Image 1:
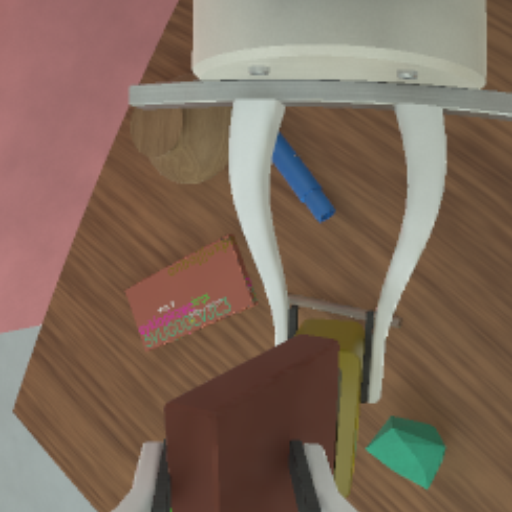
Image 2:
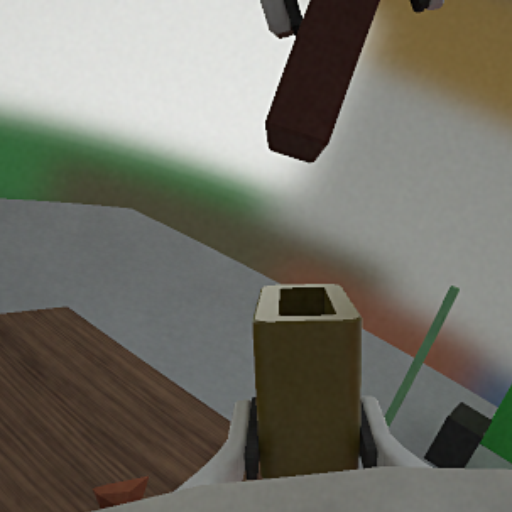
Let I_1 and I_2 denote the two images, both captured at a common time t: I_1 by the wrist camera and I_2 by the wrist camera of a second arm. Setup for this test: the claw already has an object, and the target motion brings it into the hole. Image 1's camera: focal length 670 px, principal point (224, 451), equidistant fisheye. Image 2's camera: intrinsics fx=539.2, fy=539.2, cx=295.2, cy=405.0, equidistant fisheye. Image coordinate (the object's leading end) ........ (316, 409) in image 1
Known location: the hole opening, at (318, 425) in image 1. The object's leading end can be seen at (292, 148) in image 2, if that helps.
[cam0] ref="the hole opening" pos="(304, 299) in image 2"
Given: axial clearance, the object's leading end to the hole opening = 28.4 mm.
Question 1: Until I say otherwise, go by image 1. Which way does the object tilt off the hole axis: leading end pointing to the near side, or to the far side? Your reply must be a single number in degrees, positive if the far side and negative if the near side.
-5
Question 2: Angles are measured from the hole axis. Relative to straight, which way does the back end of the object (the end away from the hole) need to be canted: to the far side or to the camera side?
Camera side
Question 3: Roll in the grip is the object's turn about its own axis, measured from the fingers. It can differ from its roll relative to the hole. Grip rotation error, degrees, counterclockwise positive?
+3°
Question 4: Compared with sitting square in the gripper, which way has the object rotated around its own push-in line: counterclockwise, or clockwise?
It has rotated counterclockwise, by 3 degrees.
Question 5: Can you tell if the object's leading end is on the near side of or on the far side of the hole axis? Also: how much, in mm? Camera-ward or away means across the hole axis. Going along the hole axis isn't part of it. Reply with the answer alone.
15.4 mm to the near side
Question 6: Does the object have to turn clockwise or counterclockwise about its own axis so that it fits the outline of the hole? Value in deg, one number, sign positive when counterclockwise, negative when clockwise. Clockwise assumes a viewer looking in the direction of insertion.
-1
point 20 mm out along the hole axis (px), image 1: (308, 459)
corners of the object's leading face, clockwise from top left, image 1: (300, 335), (338, 341), (331, 479), (297, 470)
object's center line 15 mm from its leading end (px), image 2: (321, 67)
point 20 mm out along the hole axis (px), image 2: (302, 198)
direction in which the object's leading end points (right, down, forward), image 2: [-0.31, 0.89, 0.32]
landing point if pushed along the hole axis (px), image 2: (296, 315)
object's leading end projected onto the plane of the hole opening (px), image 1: (329, 367)
